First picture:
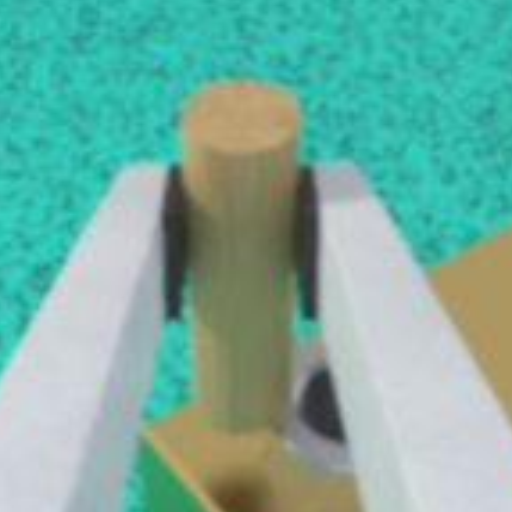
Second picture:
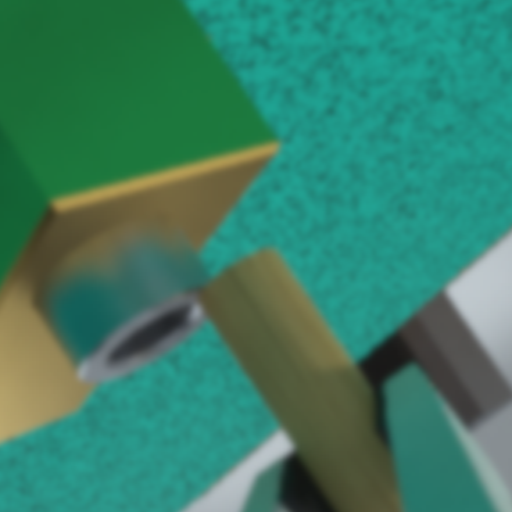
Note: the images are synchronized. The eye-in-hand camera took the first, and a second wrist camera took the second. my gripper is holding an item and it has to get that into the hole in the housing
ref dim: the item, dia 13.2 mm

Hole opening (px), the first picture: [352, 398]
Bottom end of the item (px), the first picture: [241, 396]
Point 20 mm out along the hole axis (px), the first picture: [359, 291]
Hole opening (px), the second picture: [153, 337]
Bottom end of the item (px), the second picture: [237, 276]
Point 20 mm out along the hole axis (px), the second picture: [232, 456]
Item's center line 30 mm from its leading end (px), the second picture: [358, 457]
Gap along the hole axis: 0 mm
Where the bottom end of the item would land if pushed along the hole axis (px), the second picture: [236, 275]
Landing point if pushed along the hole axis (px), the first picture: [241, 396]
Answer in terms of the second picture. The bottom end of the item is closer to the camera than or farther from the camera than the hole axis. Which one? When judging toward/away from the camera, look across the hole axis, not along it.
Closer
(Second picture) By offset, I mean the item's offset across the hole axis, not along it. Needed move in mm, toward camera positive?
-3 mm
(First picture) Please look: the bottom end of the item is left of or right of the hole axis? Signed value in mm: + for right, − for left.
-15
